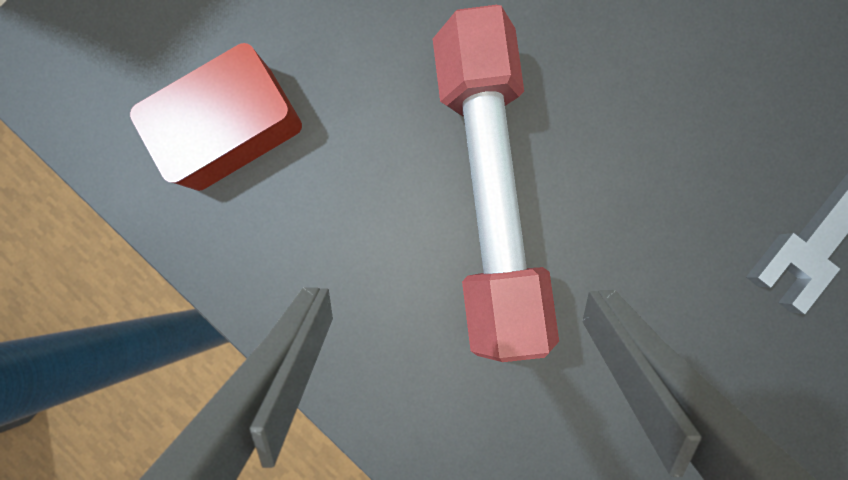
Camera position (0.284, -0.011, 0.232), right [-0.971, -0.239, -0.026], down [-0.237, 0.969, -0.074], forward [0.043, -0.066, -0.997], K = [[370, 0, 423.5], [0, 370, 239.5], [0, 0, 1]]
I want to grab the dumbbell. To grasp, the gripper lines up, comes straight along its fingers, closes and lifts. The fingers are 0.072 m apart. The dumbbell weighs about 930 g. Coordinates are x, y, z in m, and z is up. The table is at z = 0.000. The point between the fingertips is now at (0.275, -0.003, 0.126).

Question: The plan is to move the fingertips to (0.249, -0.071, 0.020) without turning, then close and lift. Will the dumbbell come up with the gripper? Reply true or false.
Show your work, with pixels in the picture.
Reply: Open fingertips: (453, 181) and (578, 181)
Their height above the table: 0.020 m
Way in: clear.
The fingers overlap it by 0.018 m from their tips.
Width at the pads: 0.024 m
Once gripped, the pads press on it about 5° from head-on.
Weight: about 930 g
Center of mass: (493, 184)
The pads can hold that.
Answer: true
